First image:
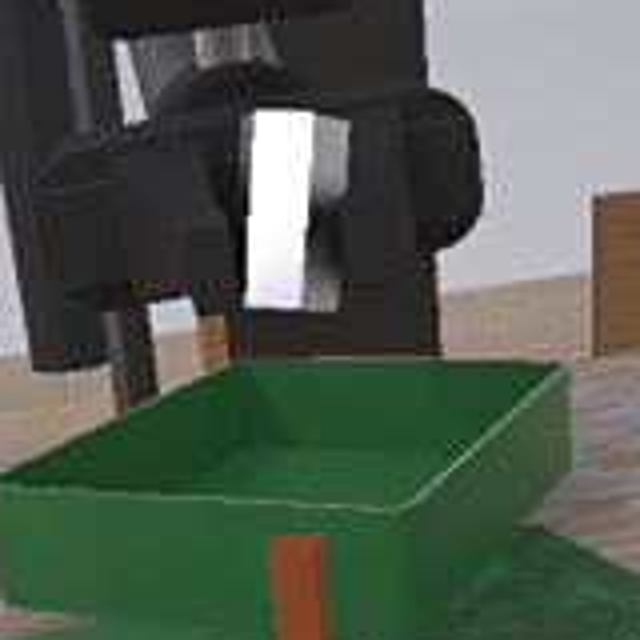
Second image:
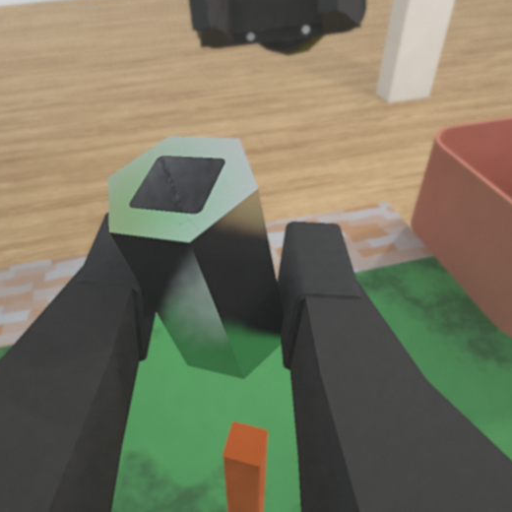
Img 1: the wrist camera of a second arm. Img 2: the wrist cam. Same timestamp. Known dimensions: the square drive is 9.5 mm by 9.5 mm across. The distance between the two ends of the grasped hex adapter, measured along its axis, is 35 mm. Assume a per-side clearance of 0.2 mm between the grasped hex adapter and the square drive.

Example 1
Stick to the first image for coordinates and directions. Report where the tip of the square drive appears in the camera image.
(295, 543)
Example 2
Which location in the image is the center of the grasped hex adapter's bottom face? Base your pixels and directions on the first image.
(284, 309)
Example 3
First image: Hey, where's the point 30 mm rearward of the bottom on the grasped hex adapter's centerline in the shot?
(293, 147)
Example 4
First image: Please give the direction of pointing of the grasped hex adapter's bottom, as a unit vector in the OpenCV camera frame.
[-0.07, 0.97, 0.21]
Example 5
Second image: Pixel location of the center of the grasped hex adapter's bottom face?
(231, 327)
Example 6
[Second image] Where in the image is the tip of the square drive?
(245, 442)
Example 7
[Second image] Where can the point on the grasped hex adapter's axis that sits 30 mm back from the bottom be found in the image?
(188, 210)
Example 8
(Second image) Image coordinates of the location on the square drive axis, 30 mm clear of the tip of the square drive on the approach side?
(245, 374)
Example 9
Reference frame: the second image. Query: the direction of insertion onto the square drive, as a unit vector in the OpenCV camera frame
[0.05, 0.76, 0.65]
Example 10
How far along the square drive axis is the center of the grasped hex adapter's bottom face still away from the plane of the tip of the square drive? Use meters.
0.0475 m
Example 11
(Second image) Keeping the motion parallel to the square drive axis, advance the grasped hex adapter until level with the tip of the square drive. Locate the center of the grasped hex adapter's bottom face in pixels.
(236, 449)
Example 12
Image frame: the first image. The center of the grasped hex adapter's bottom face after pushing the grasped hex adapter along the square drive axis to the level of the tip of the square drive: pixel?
(305, 539)
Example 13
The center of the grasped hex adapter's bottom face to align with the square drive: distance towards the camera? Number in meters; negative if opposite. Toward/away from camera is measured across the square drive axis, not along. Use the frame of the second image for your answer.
-0.0017
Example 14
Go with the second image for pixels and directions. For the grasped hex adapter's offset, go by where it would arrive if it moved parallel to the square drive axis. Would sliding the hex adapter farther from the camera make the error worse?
No
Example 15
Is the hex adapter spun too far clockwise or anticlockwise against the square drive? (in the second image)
clockwise
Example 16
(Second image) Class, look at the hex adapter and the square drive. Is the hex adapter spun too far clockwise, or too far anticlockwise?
clockwise
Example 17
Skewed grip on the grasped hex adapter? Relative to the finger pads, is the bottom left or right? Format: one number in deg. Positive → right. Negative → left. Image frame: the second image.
14
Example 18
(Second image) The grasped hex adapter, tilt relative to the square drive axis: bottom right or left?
Right
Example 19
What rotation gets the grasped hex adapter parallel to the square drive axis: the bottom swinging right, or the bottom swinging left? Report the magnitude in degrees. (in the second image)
Left, 10°
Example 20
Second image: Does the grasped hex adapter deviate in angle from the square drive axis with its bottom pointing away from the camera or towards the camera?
Away
